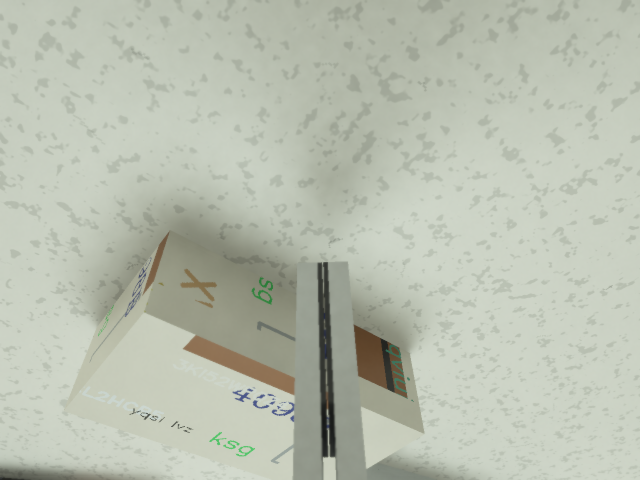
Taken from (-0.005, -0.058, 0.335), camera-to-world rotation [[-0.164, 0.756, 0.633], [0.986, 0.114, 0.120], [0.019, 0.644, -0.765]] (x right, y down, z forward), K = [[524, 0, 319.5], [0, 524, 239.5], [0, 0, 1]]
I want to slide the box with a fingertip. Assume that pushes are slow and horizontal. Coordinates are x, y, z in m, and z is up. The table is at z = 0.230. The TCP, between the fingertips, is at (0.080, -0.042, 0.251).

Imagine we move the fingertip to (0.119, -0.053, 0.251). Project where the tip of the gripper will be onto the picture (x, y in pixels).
(261, 386)

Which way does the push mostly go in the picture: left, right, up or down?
down

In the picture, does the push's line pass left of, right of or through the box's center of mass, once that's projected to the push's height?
Through it

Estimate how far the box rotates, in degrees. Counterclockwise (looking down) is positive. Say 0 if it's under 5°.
0
